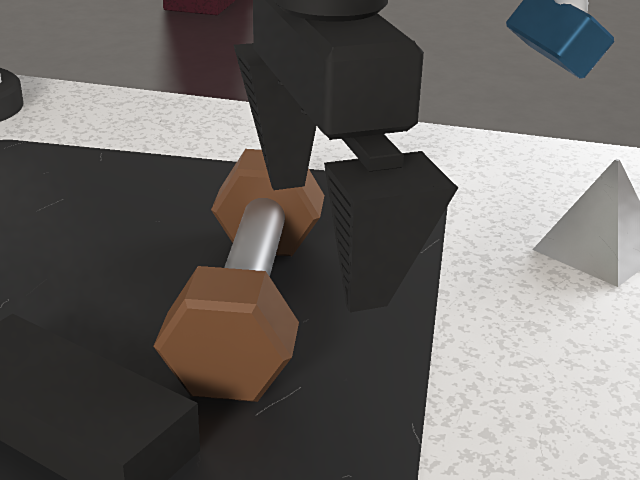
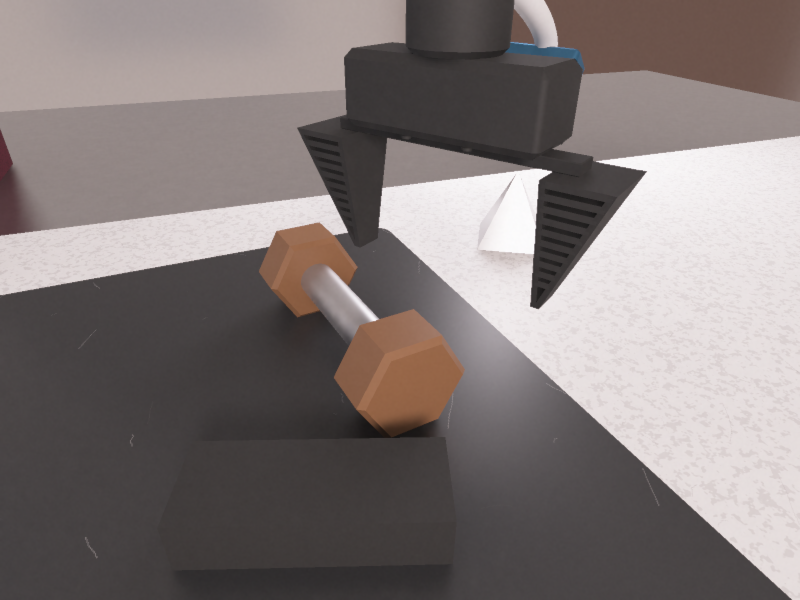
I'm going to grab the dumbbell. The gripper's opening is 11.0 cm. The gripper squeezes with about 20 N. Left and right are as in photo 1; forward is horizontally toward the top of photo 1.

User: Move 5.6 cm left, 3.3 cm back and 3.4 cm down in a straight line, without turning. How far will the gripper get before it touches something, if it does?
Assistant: All the way
